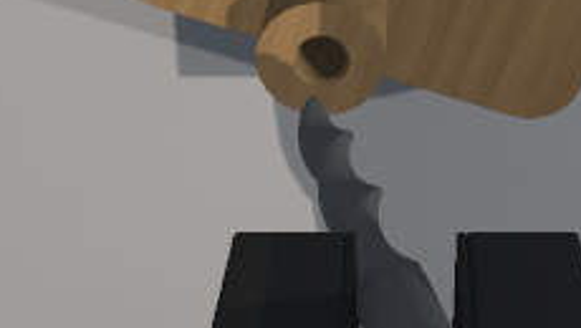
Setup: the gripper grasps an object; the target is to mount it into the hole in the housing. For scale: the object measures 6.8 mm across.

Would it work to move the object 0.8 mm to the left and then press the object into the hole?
Not yet. Swing the object's back end 11° to the left and 19° away from the viewer, pivoting on its leading end. Then make that move, and slide it straight in.
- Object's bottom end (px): [317, 120]
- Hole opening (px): [320, 60]
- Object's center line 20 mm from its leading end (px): [343, 180]
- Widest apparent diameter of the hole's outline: 50 px
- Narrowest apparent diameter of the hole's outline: 43 px
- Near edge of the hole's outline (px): [323, 38]
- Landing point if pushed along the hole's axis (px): [326, 59]
